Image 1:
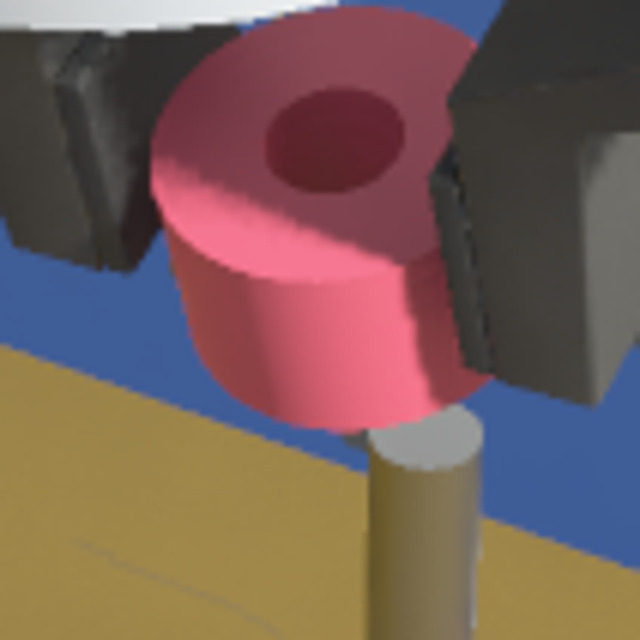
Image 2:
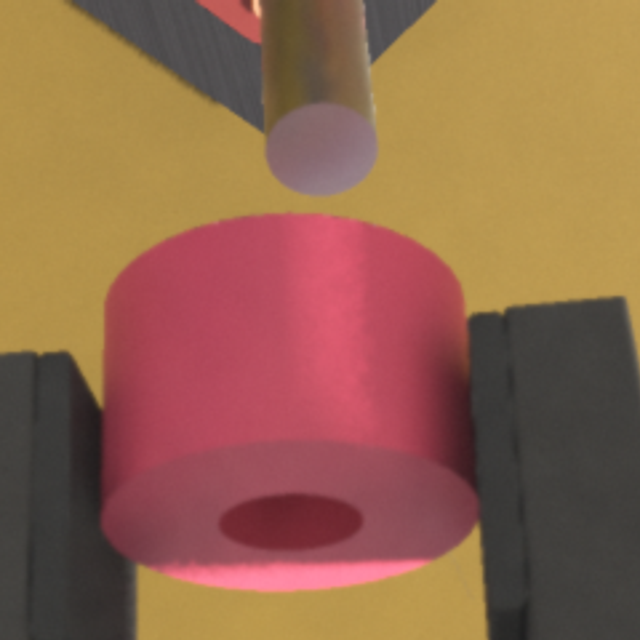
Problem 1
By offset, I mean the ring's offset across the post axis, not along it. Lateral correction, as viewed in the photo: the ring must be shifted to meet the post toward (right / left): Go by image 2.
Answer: Right

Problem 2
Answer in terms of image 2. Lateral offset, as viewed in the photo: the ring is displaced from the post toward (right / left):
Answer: Left

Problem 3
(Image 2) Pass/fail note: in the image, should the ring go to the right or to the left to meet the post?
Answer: To the right

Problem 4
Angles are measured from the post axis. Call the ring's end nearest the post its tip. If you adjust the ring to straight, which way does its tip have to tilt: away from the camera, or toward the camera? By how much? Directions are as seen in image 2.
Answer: Away from the camera, 15 degrees

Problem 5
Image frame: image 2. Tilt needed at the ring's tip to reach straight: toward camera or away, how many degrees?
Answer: Away, 15°

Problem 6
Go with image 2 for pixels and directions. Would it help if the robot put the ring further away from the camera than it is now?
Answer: No

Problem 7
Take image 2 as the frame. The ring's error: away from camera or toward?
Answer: Away from the camera.
